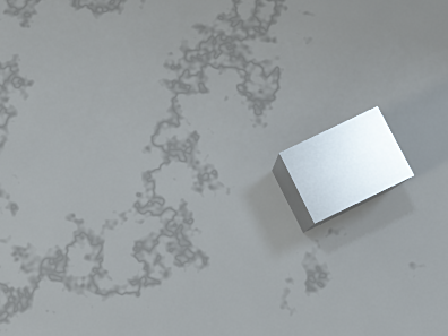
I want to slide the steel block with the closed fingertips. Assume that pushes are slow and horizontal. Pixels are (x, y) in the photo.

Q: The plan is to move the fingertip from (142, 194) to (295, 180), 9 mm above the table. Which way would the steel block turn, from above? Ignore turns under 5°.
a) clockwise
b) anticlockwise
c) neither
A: c

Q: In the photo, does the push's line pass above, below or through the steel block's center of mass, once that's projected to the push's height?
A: Through it

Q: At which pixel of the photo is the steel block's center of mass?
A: (338, 172)

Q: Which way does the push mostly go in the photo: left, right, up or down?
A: right
